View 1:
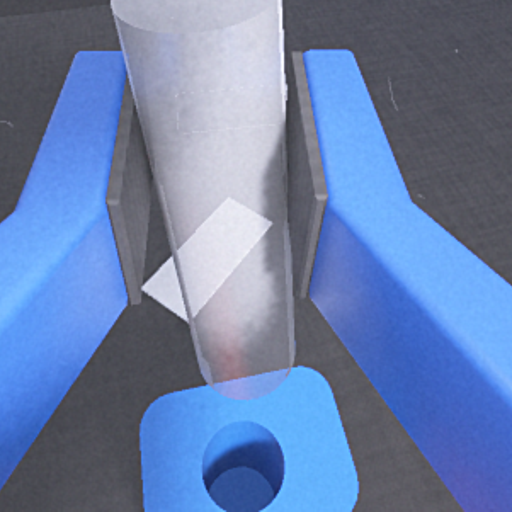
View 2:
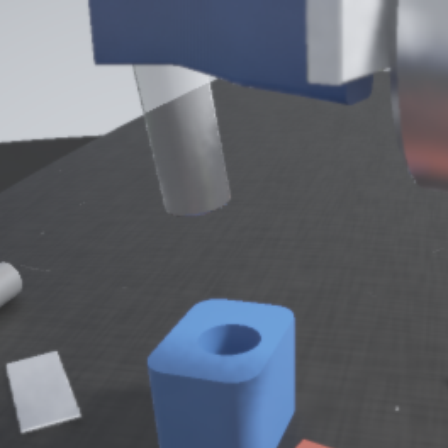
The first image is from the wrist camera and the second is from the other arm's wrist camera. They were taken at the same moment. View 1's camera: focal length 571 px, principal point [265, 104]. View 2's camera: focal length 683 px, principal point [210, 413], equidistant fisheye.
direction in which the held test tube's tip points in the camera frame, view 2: [0.18, 0.77, 0.61]
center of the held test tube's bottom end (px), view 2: [198, 204]
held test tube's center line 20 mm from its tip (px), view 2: [185, 143]
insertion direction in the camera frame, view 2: [0.07, 0.81, 0.58]
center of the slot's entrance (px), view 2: [229, 339]
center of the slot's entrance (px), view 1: [243, 465]
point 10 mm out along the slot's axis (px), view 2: [227, 312]
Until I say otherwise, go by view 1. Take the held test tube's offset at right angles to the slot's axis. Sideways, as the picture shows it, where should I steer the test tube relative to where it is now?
Further right
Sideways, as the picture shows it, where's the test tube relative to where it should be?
Too far left
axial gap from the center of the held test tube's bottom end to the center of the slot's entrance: 45.7 mm
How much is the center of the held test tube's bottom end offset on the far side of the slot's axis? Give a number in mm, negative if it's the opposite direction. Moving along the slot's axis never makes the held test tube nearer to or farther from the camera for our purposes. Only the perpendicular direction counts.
7.6
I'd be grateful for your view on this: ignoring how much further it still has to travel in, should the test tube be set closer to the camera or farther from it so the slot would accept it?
closer
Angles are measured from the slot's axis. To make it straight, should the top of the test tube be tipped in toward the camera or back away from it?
It should be tipped 3.3 degrees in toward the camera.
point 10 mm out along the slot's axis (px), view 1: [244, 452]
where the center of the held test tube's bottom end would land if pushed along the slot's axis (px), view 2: [209, 334]
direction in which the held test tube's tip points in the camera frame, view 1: [0.05, 0.79, 0.62]
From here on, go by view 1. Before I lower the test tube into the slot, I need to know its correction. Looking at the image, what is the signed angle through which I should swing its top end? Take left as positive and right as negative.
-5.9°
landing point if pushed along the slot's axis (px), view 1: [242, 432]
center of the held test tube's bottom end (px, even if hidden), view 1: [246, 353]
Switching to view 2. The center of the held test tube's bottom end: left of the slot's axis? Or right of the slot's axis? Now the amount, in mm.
6.5 mm left
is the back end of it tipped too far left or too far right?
left
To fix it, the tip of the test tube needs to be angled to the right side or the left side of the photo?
It needs to be angled to the left side.
